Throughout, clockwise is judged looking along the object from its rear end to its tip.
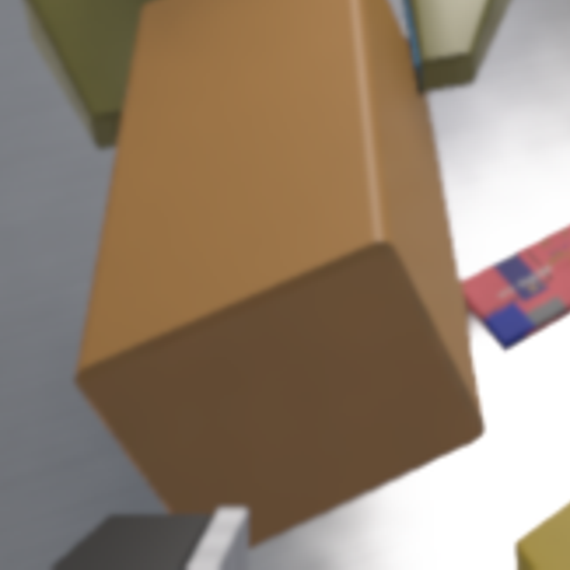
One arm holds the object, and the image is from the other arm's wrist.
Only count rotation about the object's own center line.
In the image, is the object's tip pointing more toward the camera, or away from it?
Toward
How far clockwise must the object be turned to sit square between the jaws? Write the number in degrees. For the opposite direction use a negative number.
-16
